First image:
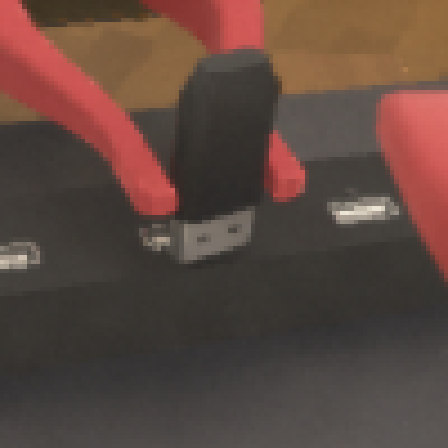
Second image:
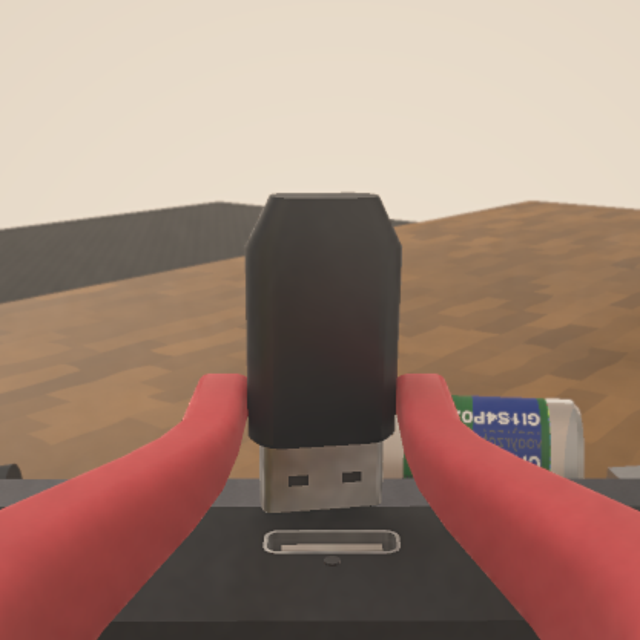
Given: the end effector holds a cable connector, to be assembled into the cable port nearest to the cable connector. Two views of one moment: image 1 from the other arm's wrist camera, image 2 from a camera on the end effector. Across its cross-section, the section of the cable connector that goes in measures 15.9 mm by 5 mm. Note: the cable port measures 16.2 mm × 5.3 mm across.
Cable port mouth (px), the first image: (186, 233)
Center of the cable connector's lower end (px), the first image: (208, 246)
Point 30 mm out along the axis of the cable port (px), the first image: (205, 97)
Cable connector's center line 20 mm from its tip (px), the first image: (220, 156)
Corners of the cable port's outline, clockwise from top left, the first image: (141, 230), (221, 220), (231, 236), (151, 247)
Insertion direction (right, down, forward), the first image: [-0.10, 0.82, 0.56]
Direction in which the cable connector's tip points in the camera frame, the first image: [-0.09, 0.82, 0.56]
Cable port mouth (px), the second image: (331, 541)
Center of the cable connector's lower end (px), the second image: (320, 502)
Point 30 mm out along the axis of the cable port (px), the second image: (332, 308)
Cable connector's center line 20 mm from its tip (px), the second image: (322, 357)
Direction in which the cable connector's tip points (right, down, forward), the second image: [-0.02, 0.94, 0.34]
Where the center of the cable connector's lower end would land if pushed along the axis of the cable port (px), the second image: (321, 516)
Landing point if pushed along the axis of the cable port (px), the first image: (207, 255)

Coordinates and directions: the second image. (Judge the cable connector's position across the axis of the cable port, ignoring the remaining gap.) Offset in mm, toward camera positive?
-7.1 mm

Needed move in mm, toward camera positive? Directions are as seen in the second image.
7.1 mm

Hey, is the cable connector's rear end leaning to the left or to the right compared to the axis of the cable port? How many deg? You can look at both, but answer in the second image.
1° right

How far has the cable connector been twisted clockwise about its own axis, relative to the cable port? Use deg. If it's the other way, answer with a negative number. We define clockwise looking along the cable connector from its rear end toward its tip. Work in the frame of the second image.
-12

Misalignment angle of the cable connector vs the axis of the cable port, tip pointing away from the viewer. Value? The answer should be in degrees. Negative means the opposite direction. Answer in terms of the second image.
0

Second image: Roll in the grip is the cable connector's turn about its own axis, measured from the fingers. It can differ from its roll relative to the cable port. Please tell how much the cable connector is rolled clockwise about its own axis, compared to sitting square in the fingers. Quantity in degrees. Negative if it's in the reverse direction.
-12
